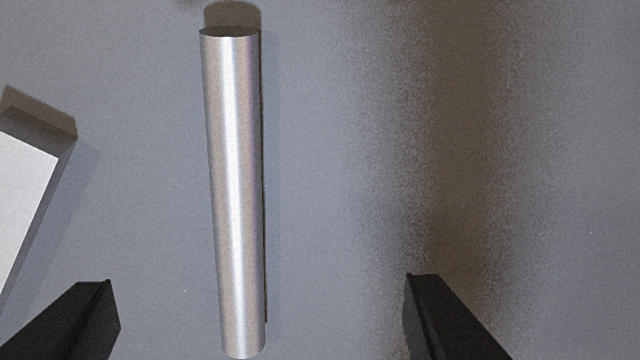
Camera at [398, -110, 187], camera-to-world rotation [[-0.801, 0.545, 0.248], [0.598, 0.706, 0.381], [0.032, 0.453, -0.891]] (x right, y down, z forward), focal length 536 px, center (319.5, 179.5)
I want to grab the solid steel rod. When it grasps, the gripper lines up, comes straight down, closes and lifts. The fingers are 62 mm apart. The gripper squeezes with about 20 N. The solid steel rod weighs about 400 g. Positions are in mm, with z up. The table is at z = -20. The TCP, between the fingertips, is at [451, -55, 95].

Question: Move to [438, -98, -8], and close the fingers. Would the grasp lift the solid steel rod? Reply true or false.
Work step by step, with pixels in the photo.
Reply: Open fingertips: [139, 14] and [317, 12]
Their height above the table: 12 mm
Way in: clear.
The fingers overlap it by 9 mm from their tips.
They meet a corner or a slope.
That's too steep for friction to hold.
Answer: false

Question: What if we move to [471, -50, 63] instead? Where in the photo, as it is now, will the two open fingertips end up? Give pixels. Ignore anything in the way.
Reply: [113, 273] and [333, 268]

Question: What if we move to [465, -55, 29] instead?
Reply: [146, 193] and [333, 190]

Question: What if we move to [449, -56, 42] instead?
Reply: [170, 184] and [375, 180]
